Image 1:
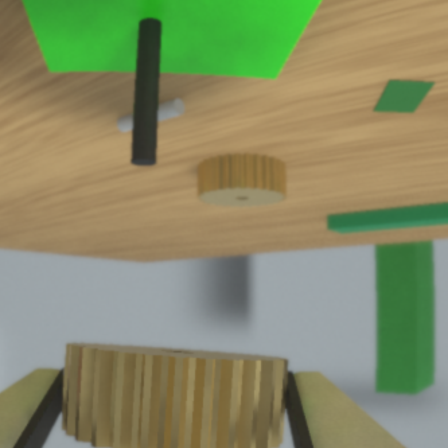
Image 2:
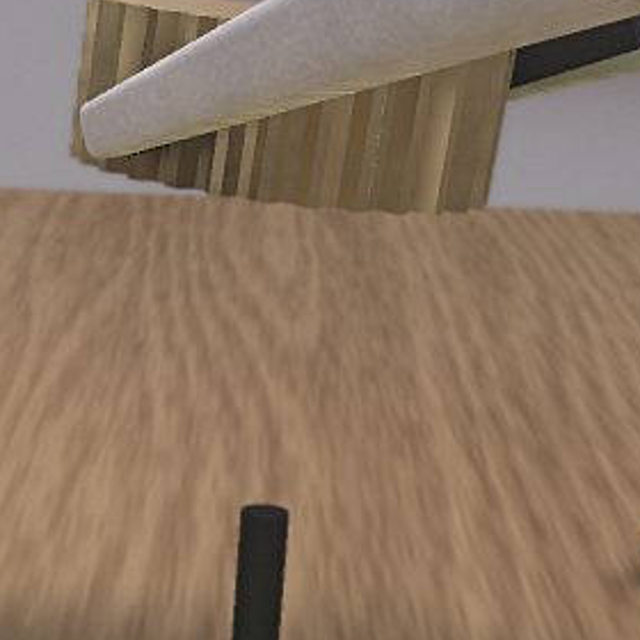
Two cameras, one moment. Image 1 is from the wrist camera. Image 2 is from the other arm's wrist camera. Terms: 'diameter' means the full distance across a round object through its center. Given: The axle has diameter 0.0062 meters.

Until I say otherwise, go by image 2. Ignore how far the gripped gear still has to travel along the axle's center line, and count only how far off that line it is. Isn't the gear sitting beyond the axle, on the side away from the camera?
No
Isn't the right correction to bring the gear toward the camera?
No
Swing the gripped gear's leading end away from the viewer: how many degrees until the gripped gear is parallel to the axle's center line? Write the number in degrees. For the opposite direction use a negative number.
1.1
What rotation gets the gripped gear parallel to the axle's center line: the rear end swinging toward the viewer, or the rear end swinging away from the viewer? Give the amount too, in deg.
Toward, 1.1°
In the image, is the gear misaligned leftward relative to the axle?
Yes
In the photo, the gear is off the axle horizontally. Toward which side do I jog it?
The right side
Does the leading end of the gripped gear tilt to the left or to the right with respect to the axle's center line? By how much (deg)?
Left, 4.6°
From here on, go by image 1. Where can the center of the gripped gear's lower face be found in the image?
[177, 351]
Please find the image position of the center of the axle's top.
[143, 162]
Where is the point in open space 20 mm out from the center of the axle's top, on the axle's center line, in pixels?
[141, 245]
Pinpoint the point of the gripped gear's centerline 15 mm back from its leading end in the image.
[173, 418]
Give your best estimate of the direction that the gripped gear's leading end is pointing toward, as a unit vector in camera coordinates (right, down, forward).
[0.06, -0.99, 0.14]
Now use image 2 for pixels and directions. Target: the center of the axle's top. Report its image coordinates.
[265, 511]
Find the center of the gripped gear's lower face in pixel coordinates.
[275, 176]
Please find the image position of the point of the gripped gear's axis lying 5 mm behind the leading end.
[281, 133]
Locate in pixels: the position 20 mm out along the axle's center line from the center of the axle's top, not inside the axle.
[276, 359]
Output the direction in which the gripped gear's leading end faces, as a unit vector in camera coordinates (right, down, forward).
[-0.10, 0.94, 0.32]
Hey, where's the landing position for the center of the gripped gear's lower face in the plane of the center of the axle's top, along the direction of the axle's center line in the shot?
[249, 532]
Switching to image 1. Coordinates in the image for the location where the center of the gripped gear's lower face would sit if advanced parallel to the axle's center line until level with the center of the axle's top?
[178, 156]
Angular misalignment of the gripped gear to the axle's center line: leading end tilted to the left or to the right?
Right
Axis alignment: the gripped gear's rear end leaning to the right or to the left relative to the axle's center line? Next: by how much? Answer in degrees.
Left, 4.0°
